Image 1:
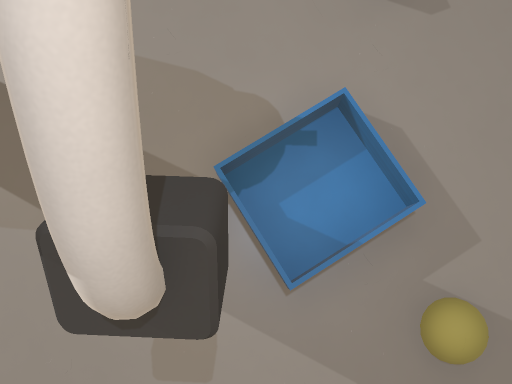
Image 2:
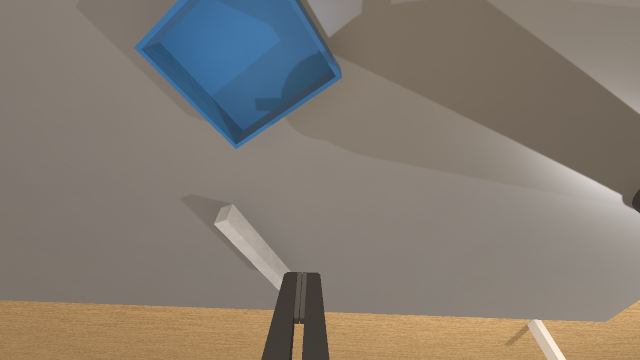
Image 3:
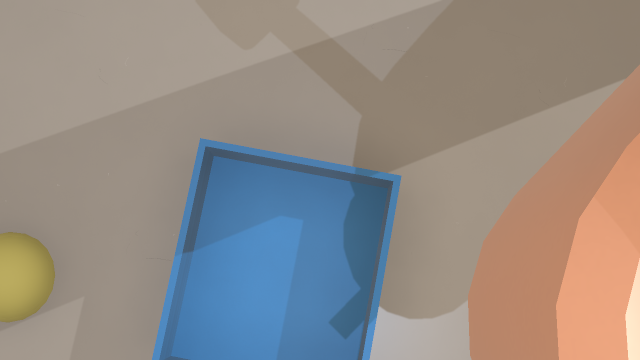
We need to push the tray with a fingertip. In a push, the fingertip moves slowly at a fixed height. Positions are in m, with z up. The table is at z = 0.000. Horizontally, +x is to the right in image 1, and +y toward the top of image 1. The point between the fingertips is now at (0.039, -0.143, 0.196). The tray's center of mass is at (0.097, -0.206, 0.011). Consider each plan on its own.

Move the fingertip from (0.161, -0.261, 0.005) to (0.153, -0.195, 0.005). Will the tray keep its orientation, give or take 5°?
No.

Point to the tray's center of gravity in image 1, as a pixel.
(315, 189)

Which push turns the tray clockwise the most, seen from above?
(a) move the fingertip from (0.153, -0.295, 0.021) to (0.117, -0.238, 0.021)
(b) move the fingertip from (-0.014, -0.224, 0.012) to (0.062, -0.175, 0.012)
(b)

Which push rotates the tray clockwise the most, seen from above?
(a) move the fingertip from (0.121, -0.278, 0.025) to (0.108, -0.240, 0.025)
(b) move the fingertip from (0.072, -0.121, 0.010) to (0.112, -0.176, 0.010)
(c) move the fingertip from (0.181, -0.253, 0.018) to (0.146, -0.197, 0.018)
(b)

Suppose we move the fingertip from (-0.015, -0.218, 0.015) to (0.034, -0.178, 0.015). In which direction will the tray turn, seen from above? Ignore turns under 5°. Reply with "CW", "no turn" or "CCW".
CW
